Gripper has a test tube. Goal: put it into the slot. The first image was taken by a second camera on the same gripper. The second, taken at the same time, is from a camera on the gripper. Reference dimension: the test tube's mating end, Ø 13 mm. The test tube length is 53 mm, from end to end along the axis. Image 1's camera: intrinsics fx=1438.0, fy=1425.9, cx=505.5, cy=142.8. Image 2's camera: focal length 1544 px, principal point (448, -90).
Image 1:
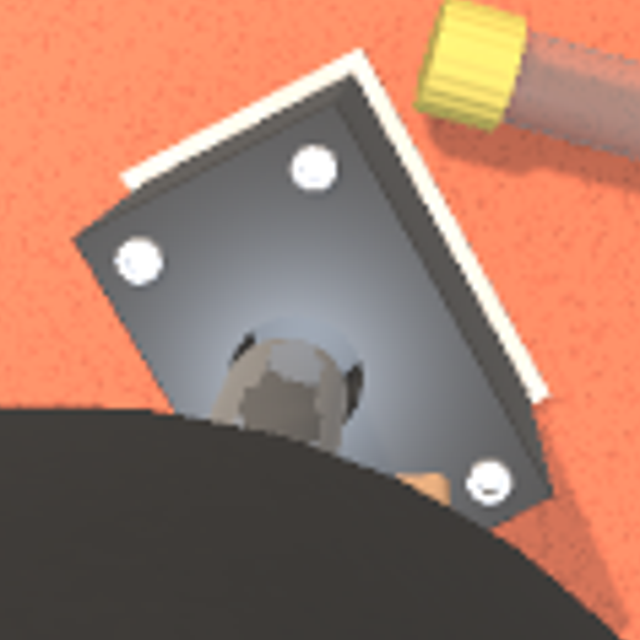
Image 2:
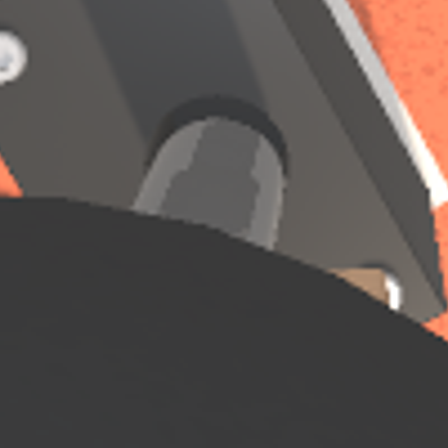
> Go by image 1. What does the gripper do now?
It's lined up and straight, so slide it straight in.
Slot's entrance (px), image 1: (295, 380)
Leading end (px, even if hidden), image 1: (286, 394)
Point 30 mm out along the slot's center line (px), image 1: (266, 476)
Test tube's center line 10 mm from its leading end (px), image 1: (277, 423)
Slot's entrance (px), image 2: (217, 165)
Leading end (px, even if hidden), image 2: (218, 180)
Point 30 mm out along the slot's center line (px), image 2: (185, 268)
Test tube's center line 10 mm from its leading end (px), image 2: (208, 212)
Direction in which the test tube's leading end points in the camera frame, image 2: [-0.05, -0.12, 0.99]
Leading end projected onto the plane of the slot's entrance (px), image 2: (222, 165)
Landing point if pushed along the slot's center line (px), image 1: (290, 380)
